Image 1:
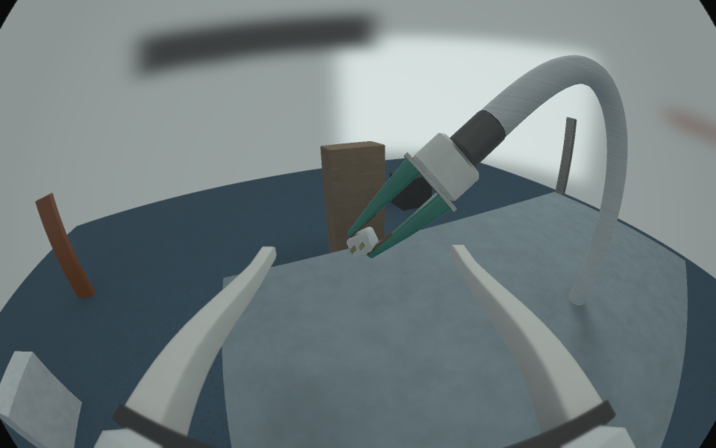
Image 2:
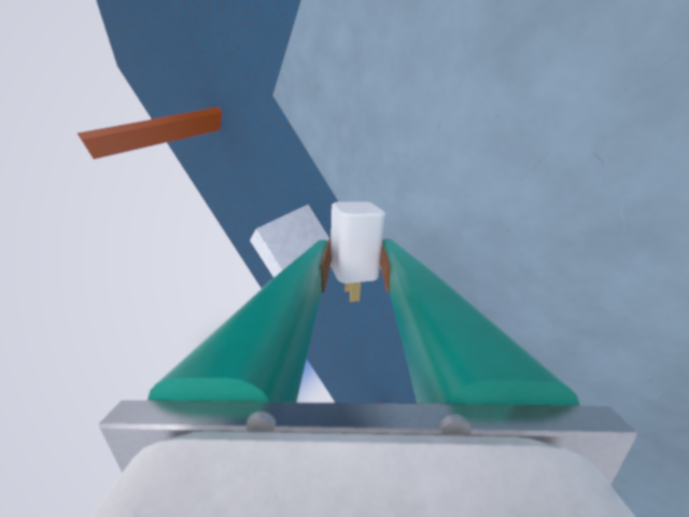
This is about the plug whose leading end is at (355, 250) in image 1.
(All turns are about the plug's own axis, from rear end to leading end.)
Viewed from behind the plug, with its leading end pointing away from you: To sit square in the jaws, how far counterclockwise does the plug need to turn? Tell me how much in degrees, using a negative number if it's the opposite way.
-17
